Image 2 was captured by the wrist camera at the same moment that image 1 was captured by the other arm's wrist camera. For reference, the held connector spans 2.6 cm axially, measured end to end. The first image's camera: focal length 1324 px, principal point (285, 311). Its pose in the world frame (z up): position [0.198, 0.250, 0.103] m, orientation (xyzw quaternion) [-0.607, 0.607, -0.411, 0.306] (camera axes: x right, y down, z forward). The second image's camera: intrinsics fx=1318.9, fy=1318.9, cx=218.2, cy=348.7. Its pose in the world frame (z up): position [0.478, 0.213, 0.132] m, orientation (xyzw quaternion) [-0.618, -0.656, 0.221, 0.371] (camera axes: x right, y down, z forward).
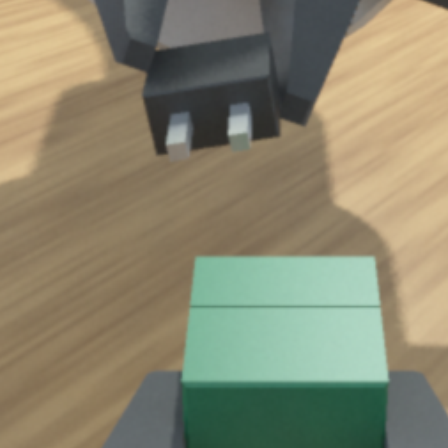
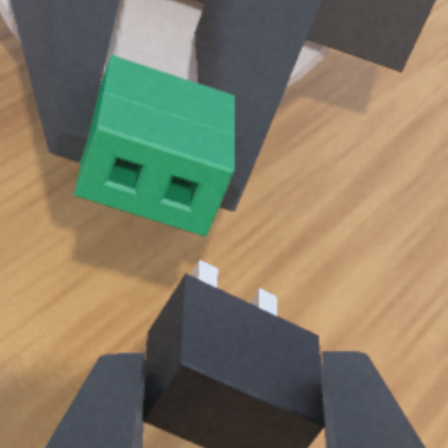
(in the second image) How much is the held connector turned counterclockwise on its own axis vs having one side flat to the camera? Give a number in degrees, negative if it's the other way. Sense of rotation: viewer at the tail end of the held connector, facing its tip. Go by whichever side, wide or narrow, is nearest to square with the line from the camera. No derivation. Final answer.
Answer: -29.5

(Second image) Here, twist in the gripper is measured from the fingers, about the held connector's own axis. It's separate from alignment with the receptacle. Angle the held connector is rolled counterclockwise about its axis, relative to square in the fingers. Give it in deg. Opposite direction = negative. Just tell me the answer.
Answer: -29.9

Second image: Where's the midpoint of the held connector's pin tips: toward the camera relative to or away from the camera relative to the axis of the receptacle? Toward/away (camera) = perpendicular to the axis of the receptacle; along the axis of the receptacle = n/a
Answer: Toward

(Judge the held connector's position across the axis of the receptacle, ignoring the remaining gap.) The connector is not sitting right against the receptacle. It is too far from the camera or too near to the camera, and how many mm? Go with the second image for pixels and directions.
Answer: Too near to the camera, by 2.5 mm.

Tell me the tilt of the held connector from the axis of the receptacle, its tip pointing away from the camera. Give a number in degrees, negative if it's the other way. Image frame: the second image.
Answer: -0.4

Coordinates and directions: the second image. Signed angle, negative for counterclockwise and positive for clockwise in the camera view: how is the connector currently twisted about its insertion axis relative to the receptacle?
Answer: 9.4°

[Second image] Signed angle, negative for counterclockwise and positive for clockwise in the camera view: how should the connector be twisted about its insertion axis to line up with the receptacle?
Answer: -9.4°
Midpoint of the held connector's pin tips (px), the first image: (208, 147)
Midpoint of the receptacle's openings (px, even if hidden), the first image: (285, 299)
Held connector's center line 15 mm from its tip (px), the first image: (213, 99)
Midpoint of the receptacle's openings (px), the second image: (153, 184)
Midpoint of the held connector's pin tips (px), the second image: (233, 285)
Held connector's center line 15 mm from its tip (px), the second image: (233, 362)
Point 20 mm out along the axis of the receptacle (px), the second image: (144, 262)
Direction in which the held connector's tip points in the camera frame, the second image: [0.01, -0.59, 0.81]
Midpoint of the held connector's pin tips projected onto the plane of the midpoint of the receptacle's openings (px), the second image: (233, 173)
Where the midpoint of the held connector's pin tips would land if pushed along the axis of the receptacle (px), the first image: (196, 257)
